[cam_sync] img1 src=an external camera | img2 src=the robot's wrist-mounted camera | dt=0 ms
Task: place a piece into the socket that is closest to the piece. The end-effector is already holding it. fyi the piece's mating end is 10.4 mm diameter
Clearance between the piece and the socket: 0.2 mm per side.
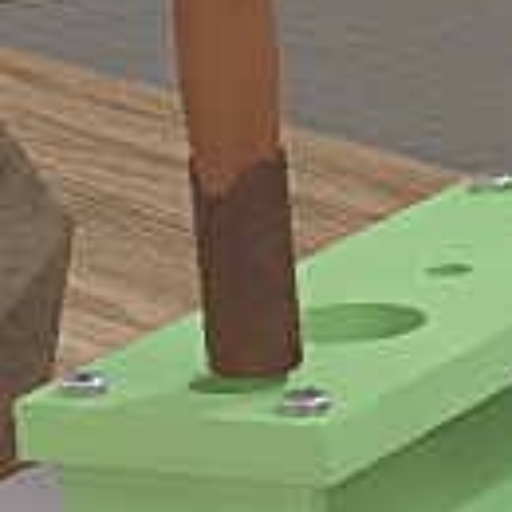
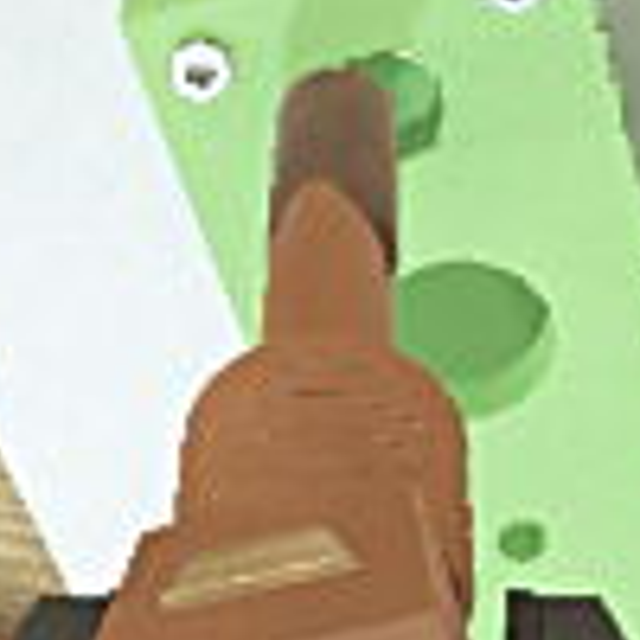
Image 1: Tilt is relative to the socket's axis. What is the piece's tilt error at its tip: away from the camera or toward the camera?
The tip is off by 3° away from the camera.
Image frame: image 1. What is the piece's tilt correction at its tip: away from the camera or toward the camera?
The tip needs 3° toward the camera.
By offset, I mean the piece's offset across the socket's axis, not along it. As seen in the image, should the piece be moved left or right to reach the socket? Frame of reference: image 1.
Left
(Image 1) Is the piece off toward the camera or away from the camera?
toward the camera
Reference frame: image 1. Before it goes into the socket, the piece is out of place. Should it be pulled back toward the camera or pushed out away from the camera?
Pushed out
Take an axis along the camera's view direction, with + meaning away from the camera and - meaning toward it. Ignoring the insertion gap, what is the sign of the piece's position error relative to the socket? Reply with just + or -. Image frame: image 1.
-
